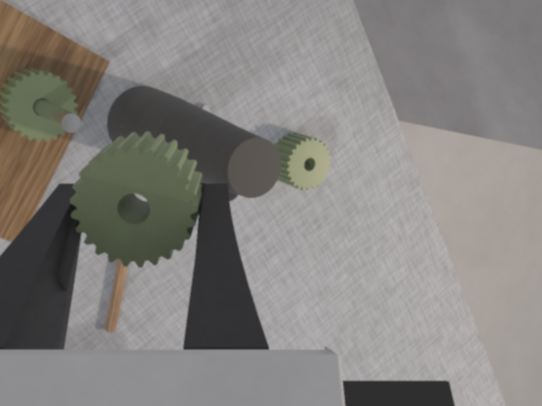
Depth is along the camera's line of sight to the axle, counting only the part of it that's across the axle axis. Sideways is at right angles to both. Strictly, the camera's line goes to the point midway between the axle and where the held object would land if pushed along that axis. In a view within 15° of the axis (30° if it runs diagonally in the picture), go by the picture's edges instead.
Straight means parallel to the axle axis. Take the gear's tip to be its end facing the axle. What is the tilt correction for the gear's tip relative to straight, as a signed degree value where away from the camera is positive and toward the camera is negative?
-25°
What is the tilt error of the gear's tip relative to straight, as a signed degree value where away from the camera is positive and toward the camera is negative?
+25°
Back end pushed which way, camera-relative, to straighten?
Away from the camera.
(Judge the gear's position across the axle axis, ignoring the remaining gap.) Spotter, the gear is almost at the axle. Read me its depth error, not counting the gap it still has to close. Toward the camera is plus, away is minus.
-2.8 mm
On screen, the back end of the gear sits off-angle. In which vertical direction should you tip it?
Up
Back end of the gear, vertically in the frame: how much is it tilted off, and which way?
18°, down
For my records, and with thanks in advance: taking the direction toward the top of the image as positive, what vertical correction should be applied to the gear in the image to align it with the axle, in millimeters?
+5.0 mm
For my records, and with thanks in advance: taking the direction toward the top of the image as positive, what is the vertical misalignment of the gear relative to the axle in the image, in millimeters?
-5.0 mm
